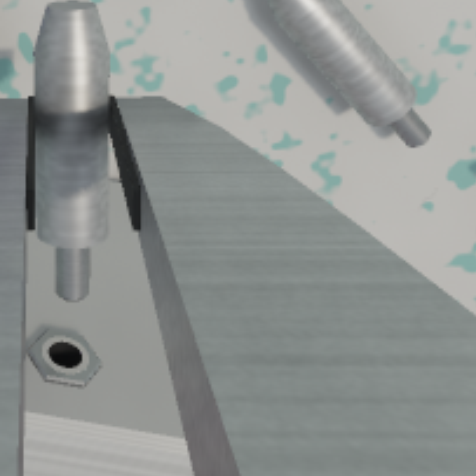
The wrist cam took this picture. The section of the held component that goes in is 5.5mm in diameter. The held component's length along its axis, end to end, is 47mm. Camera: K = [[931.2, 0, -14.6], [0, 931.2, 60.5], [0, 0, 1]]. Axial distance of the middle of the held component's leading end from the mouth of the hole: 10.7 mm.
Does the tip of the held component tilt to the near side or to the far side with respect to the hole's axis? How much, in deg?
11° to the near side
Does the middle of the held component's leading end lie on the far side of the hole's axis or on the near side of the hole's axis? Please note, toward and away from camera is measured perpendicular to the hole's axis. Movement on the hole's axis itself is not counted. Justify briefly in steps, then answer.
Tip at [72, 295], hole at [65, 354]
Gap along the axis ≈ 10.7 mm
Pushed straight in, it lands at [59, 343]
Its miss has a component of 8.5 px to the far side
Scale that way ≈ 4.36 px/mm
Offset = 8.5 / 4.36 = 1.9 mm
=> Far side
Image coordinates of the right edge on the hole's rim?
[82, 360]
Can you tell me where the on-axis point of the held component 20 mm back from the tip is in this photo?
[71, 179]
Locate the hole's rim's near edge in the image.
[61, 367]
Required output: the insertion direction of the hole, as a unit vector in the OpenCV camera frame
[-0.16, 0.86, 0.47]
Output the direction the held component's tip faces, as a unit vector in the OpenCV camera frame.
[0.03, 0.97, 0.25]
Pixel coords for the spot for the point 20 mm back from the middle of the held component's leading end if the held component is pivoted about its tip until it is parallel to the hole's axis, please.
[100, 196]
